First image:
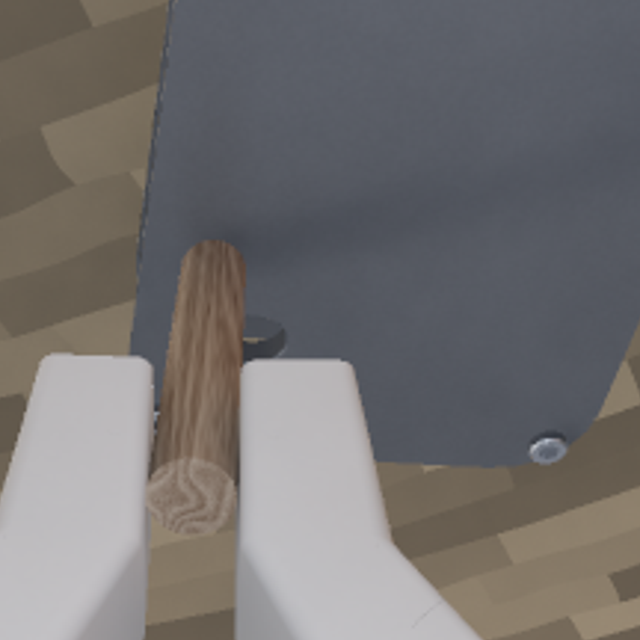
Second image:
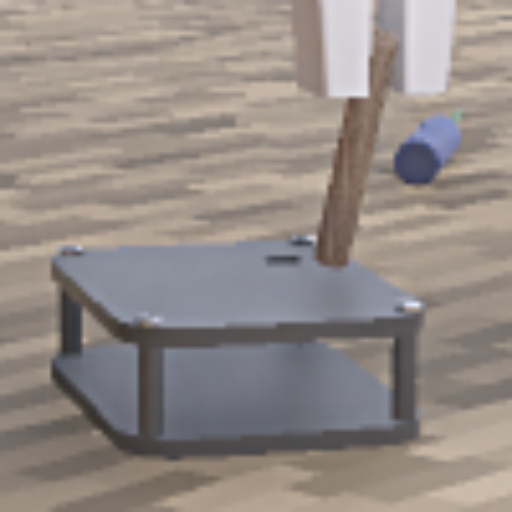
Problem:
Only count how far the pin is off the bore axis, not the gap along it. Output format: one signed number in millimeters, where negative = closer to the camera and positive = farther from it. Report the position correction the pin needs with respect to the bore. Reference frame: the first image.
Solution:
14.4

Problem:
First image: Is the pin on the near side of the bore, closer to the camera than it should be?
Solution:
Yes

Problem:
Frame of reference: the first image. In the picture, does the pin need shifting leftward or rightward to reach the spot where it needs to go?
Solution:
It needs shifting rightward.

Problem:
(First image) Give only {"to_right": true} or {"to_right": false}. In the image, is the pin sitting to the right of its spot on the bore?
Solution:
{"to_right": false}

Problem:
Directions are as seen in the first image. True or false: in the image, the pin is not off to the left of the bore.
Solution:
False

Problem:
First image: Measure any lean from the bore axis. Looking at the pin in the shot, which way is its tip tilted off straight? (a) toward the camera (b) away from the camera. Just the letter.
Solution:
b
